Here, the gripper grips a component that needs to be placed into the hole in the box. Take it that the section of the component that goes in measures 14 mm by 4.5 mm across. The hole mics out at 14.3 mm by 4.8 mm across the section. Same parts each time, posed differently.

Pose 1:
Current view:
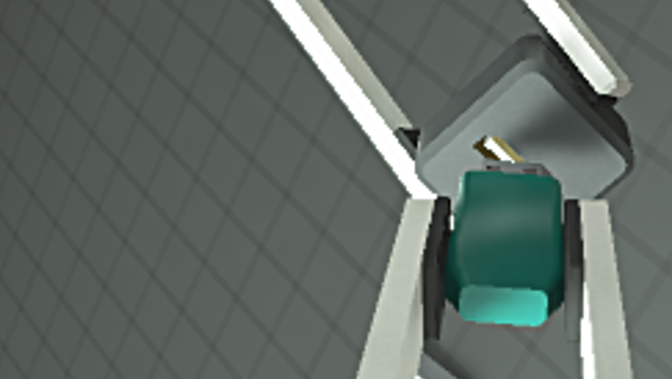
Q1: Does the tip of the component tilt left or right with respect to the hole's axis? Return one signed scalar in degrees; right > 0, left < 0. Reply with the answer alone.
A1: 1.1

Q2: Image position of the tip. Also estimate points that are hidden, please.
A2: [511, 172]

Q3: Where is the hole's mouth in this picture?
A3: [510, 164]

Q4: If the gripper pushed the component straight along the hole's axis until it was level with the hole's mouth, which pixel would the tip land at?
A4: [511, 150]

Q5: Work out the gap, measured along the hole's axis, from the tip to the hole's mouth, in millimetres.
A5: 9

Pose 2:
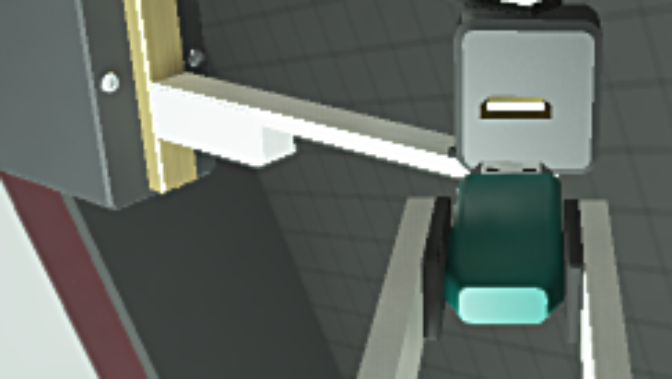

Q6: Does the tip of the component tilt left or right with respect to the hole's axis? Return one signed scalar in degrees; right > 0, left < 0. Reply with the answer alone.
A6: 0.0

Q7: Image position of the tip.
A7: [511, 172]

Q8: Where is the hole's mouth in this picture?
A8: [515, 107]

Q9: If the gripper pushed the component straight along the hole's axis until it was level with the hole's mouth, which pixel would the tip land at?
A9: [515, 107]

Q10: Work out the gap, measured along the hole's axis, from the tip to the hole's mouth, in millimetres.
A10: 35
